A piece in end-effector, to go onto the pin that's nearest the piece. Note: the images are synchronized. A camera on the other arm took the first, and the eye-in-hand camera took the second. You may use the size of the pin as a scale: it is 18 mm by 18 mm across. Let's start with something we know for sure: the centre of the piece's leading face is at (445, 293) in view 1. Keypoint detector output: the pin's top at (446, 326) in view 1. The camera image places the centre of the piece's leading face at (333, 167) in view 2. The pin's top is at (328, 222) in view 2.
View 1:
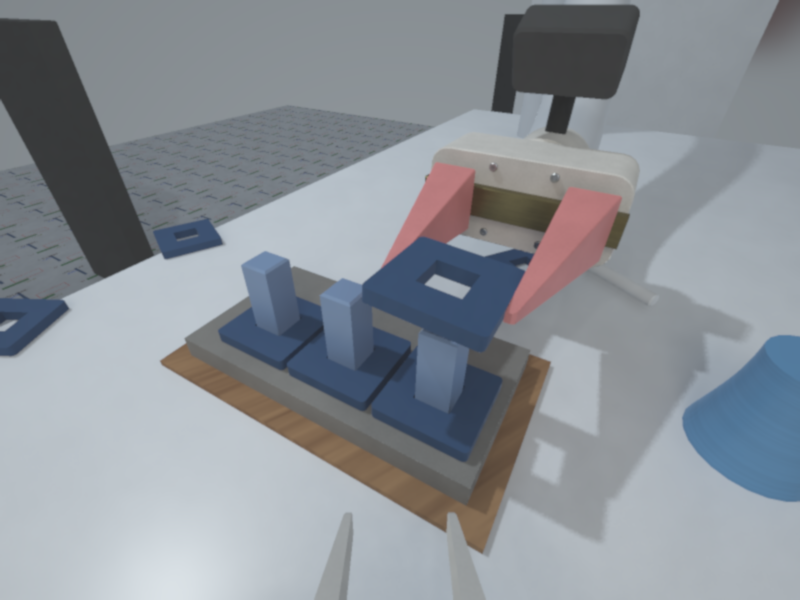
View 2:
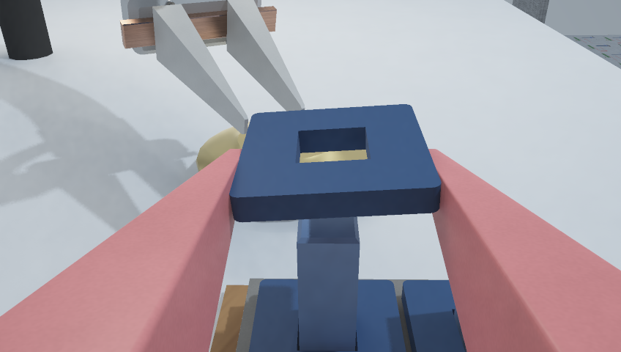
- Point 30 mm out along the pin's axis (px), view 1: (453, 267)
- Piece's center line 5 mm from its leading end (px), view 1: (447, 283)
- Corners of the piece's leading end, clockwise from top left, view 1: (359, 301), (419, 249), (523, 285), (483, 355)
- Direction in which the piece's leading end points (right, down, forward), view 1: [-0.08, 0.80, 0.60]
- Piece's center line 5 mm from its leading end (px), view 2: (332, 151)
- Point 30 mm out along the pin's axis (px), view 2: (328, 129)
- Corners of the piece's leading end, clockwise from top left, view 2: (255, 133), (410, 124), (441, 213), (232, 223)
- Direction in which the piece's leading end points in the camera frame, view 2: [0.07, 0.86, 0.50]
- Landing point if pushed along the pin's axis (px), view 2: (332, 220)
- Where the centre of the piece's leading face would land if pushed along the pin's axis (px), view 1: (442, 326)
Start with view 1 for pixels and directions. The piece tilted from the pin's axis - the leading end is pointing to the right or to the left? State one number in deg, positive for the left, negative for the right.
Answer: +4
